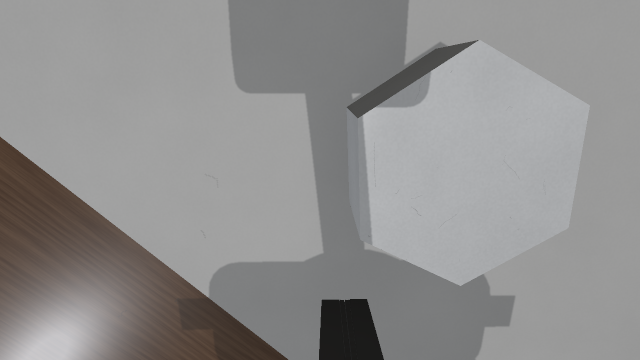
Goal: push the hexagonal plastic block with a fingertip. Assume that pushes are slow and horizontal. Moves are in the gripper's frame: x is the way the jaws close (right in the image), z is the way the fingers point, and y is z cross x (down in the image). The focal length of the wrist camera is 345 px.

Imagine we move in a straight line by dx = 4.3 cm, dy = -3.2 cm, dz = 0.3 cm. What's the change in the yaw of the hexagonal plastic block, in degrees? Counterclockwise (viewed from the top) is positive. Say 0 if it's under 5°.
32

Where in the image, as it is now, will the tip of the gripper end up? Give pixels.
(479, 234)

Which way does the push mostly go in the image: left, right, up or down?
right
